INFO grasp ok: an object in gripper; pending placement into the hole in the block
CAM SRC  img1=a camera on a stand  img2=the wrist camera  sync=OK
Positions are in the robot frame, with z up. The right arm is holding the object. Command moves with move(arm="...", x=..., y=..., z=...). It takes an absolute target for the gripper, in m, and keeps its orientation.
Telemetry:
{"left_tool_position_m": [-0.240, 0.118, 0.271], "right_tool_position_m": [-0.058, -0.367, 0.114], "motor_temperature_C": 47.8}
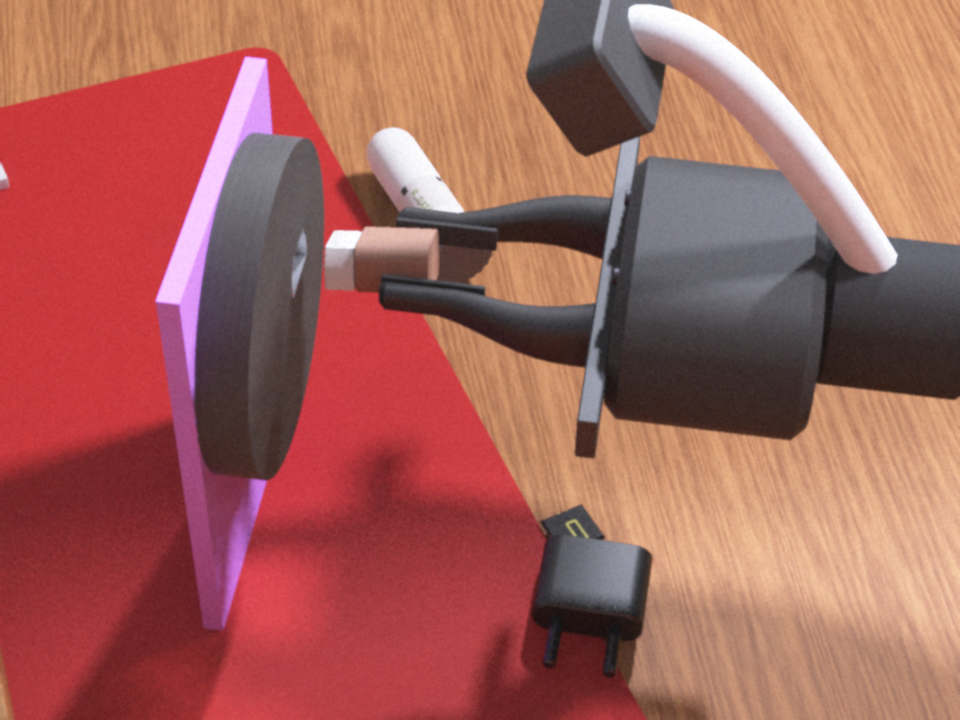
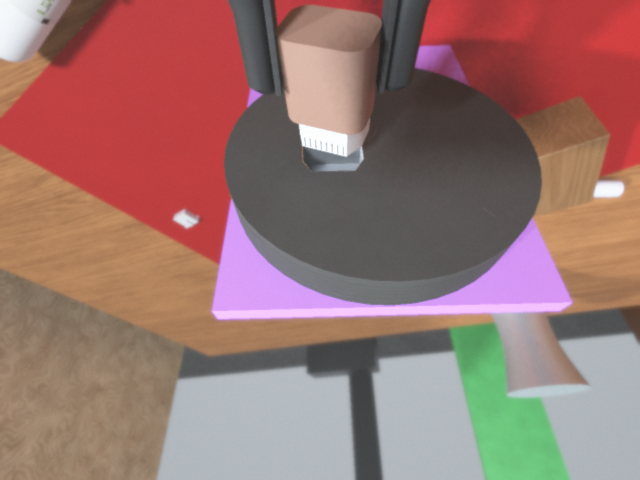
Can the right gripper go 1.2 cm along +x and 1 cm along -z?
move(arm="right", x=-0.046, y=-0.367, z=0.104)
